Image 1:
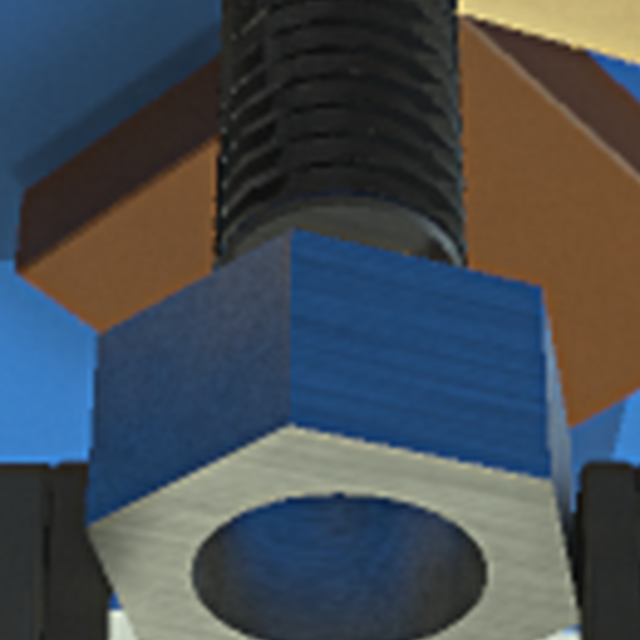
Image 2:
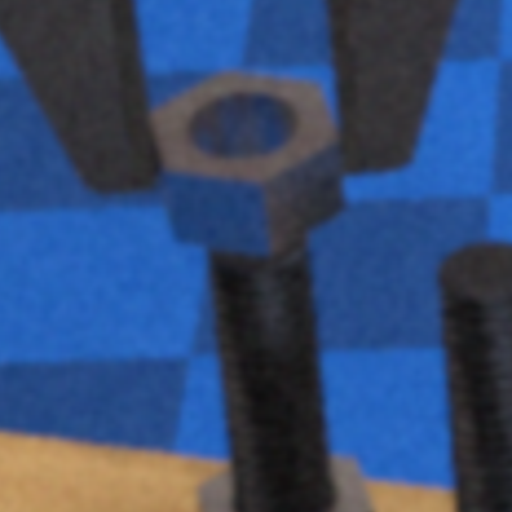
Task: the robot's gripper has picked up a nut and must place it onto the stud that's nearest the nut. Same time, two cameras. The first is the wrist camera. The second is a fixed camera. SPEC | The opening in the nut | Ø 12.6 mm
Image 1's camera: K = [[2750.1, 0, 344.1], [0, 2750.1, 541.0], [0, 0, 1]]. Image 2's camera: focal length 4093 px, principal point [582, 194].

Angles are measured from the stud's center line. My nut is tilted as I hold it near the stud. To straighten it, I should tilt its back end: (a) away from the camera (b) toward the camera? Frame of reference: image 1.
b

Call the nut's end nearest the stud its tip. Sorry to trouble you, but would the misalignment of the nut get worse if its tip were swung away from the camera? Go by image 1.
No

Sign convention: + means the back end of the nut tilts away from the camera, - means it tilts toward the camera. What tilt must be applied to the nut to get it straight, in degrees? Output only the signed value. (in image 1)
-6
